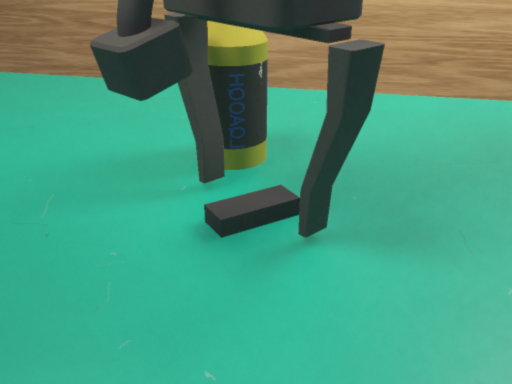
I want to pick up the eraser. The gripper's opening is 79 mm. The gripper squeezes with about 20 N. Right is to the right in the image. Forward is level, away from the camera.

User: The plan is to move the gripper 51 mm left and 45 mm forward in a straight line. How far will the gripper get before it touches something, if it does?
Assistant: About 22 mm
